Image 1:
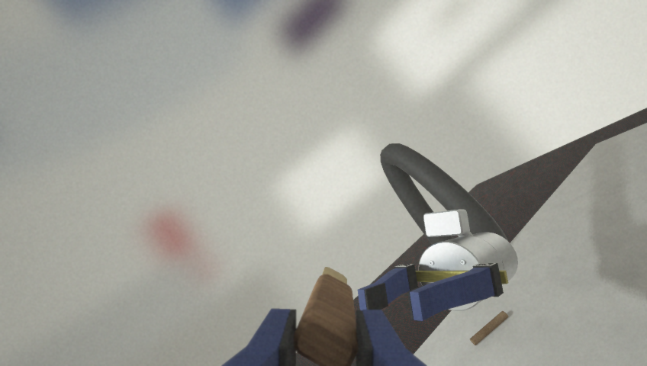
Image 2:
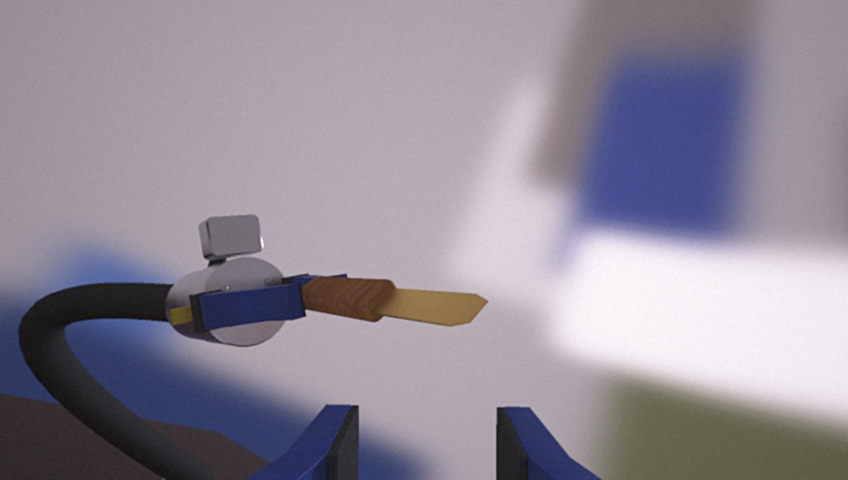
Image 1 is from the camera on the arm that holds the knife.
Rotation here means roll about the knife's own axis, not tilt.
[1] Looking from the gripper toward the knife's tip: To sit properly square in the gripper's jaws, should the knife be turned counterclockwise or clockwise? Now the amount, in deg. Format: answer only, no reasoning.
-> 26.8° counterclockwise

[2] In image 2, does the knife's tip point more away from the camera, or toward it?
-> Toward

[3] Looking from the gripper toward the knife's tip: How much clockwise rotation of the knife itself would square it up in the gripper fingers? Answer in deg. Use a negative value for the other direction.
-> -26.8

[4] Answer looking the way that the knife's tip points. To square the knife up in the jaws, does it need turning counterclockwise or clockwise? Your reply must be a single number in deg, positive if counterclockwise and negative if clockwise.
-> 26.8

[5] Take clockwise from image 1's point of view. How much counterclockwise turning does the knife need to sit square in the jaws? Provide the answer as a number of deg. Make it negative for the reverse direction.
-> 26.8
